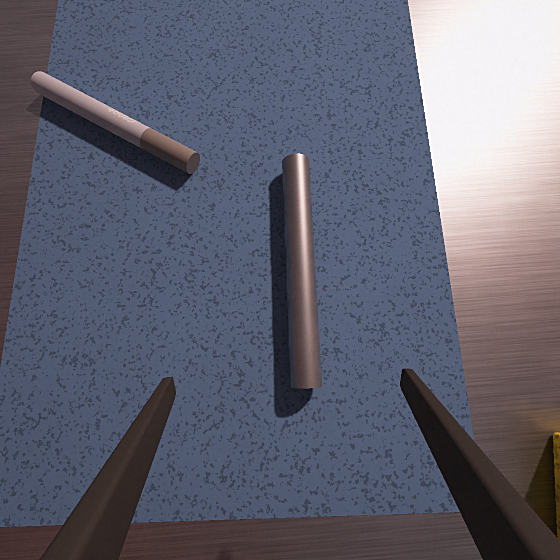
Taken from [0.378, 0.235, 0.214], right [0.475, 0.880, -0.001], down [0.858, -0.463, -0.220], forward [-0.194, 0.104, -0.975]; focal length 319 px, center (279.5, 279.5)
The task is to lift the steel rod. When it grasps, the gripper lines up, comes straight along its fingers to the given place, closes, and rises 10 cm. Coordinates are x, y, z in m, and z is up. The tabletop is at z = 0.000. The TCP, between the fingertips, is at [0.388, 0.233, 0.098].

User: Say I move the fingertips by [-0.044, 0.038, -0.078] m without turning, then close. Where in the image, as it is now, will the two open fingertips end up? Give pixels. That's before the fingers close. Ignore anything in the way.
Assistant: [242, 277] and [367, 273]

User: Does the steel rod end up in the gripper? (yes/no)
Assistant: no

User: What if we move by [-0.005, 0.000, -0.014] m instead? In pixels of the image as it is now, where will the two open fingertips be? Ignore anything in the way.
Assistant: [180, 370] and [379, 363]

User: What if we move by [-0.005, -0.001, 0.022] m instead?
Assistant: [139, 377] and [415, 367]

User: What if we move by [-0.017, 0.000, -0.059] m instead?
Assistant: [197, 345] and [343, 340]

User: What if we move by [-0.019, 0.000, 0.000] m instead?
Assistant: [153, 336] and [371, 329]
